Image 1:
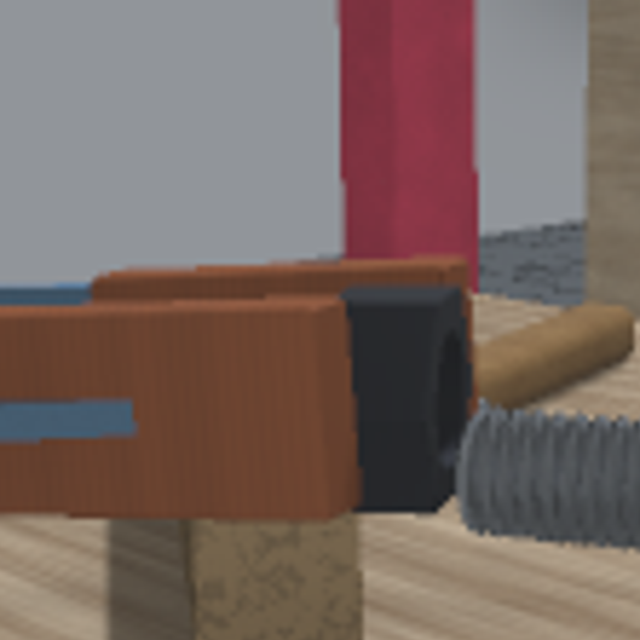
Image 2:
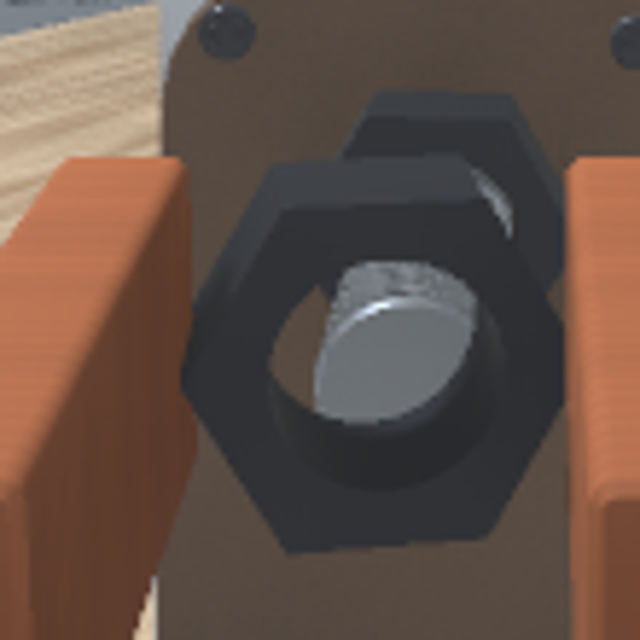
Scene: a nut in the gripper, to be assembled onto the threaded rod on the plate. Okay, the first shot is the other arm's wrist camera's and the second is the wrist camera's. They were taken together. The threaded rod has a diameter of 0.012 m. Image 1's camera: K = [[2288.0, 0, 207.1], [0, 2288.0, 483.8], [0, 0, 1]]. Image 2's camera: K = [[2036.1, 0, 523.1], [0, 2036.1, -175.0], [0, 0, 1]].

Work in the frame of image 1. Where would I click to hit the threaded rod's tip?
(478, 470)

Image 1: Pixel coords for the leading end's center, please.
(450, 398)

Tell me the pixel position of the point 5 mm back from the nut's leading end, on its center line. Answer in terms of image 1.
(397, 397)

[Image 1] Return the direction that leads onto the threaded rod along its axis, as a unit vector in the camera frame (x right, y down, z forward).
[0.88, 0.09, -0.47]

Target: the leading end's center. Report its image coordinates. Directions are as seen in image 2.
(367, 316)

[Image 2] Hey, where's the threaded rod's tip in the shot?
(408, 391)

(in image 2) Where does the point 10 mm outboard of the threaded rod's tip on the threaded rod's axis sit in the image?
(397, 455)

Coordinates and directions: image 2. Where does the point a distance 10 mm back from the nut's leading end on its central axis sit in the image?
(387, 375)

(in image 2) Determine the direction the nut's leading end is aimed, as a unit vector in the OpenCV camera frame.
[-0.18, -0.09, 0.98]

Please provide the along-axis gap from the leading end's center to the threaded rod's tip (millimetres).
3.6 mm

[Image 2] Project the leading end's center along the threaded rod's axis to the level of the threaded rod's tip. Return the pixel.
(372, 297)

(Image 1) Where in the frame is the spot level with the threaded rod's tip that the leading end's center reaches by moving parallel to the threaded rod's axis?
(488, 401)

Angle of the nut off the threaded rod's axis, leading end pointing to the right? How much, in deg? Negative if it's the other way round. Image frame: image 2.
-11

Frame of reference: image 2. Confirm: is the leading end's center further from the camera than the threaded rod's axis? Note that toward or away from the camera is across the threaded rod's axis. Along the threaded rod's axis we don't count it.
no

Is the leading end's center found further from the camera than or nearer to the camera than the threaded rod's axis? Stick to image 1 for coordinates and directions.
further

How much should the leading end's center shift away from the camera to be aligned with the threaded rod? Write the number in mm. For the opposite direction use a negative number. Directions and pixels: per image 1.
-0.8
